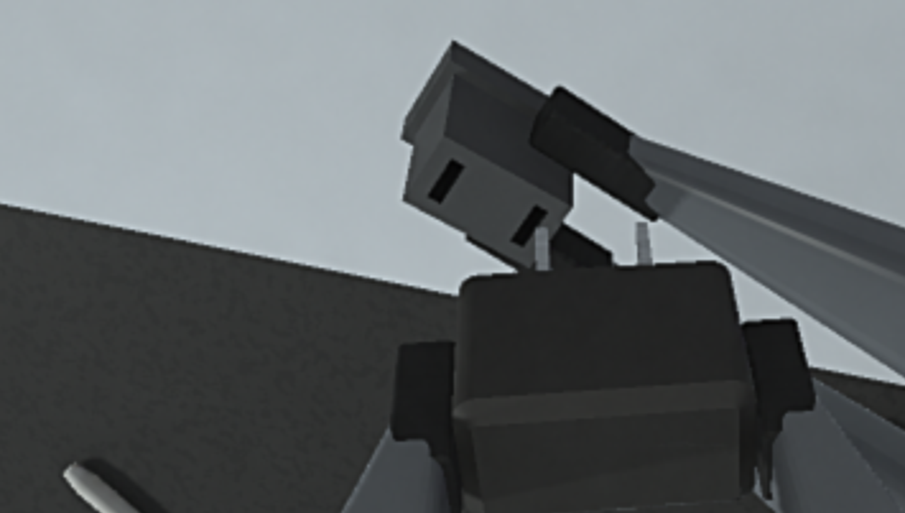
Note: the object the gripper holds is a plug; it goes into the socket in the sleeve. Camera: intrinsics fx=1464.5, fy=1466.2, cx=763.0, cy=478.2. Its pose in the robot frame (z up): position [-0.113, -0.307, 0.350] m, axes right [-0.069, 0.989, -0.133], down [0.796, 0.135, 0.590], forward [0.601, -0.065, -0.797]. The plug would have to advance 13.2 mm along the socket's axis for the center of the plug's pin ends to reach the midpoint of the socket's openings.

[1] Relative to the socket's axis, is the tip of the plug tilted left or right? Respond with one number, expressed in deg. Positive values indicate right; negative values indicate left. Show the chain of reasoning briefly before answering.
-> Tip at (593, 244)
30 mm back along its center line: (603, 383)
If it were straight, that would be at (591, 388)
The difference has a component of 12.0 px right
At about 8.85 px/mm, that's 12.0 / 8.85 = 1.4 mm
Its back end leans asin(1.4 / 30) = 3° that way, so its tip points left
So: -3
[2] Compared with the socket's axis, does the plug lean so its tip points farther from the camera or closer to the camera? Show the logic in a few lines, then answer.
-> If it were straight, the plug would be seen about 33° from end-on
It's seen about 31° from end-on
Its back end leans 33 - 31 = 2° closer to the camera, so its tip points farther from the camera
So: Farther
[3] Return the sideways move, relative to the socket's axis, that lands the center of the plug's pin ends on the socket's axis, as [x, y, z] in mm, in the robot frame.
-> [2.4, -13.9, 2.9]
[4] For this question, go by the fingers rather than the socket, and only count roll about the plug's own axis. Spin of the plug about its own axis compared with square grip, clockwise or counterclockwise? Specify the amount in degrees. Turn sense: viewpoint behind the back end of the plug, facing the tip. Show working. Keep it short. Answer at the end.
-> Across its tip, its midline runs from (537, 247) to (648, 241)
Square in the fingers, that would run from (537, 247) to (648, 241)
So it's rolled about 0°
So: 0°
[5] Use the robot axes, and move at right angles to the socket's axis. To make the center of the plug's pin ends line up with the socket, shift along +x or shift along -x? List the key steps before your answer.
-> Move right ≈ -14.0 mm, along [0.08, 0.97, -0.22]
Move farther from the camera ≈ 3.5 mm, along [0.99, -0.09, -0.06]
x: -14.0 × 0.08 + 3.5 × 0.99 = 2.3 mm
So: +x
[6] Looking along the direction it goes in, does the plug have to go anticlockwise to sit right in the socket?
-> No
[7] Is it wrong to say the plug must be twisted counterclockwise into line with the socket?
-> Yes
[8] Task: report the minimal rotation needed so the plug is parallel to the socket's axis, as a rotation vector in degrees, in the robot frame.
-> [3, 1, 0]
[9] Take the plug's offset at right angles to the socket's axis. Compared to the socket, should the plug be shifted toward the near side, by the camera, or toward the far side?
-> Toward the far side, 3.5 mm.
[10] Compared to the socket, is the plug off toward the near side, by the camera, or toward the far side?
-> Toward the near side, 3.5 mm.
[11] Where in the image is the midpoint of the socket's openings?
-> (488, 204)
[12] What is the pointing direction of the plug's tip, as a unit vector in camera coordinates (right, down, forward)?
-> [-0.13, -0.65, 0.75]
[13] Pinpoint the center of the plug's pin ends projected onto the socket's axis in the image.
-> (482, 258)
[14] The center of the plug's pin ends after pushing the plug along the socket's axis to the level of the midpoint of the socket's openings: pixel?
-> (593, 191)
